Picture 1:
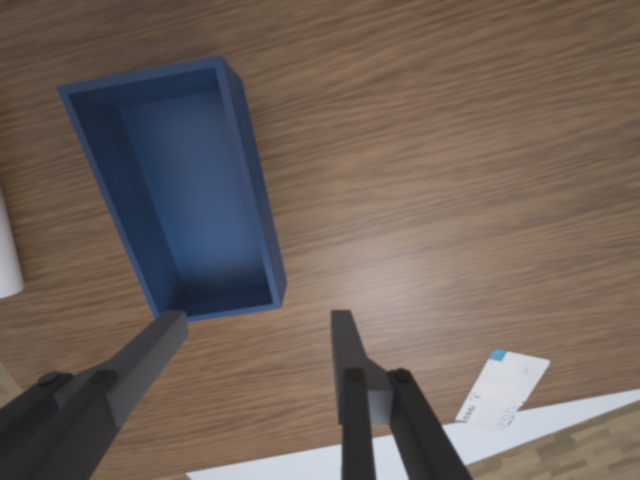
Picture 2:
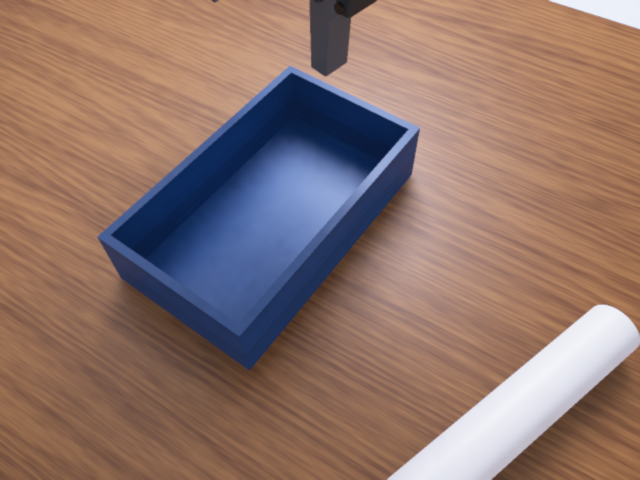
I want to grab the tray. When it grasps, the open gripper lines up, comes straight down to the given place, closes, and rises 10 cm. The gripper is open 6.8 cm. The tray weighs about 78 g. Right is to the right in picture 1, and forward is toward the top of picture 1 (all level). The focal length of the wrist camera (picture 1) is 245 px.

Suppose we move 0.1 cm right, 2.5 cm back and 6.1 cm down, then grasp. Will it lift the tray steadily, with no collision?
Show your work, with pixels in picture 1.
Open fingertips: [234, 301] and [326, 300]
Their height above the table: 0.8 cm
Way in: a finger hits the tray at [220, 314].
Answer: No.

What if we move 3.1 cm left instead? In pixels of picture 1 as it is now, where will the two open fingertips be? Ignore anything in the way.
[120, 323] and [264, 322]

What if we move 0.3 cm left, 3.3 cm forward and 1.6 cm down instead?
[186, 247] and [323, 247]

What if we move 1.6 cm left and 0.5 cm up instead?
[146, 330] and [296, 329]

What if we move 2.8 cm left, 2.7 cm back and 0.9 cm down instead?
[151, 355] and [278, 354]

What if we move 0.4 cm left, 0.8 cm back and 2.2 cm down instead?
[201, 311] and [320, 311]

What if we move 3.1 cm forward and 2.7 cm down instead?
[202, 244] and [328, 244]

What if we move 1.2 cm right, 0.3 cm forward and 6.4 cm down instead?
[248, 264] and [342, 264]

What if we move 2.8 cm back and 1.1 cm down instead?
[205, 355] and [328, 354]
